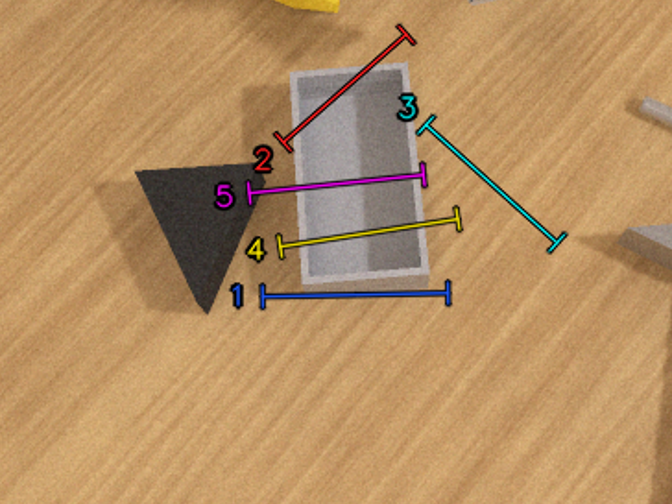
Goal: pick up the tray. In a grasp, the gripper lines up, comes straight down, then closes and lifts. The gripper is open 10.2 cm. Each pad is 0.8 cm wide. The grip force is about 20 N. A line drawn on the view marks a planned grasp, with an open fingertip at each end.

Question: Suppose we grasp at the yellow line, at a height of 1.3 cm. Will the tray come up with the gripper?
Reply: Yes
